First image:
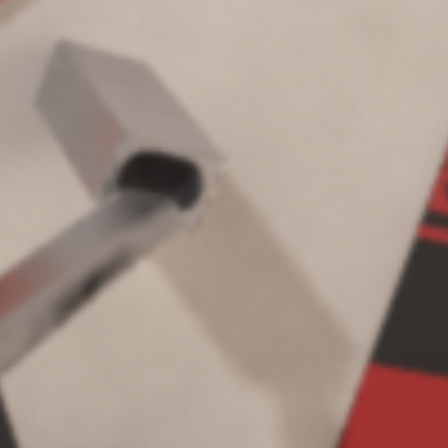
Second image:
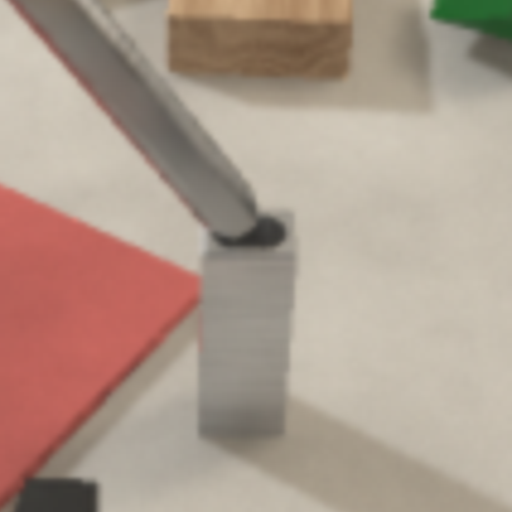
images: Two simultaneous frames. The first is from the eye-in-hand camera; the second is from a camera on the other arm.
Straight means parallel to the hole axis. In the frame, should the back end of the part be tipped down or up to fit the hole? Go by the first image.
down
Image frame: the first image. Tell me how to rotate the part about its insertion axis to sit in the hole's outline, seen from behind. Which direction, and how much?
Clockwise, 14 degrees
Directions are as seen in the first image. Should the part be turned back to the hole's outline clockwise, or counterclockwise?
clockwise
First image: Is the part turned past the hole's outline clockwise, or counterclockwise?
counterclockwise
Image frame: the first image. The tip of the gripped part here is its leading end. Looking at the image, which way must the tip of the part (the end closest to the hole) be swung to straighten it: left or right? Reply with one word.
left
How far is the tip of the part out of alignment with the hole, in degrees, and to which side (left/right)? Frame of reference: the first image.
32 degrees, right
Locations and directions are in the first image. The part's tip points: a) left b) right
b
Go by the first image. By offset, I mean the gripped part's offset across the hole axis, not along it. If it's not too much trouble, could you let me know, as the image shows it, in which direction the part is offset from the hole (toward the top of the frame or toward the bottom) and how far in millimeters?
Toward the bottom of the frame, 1.9 mm
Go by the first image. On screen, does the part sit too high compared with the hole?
No
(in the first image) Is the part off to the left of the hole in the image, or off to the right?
It's off to the left.
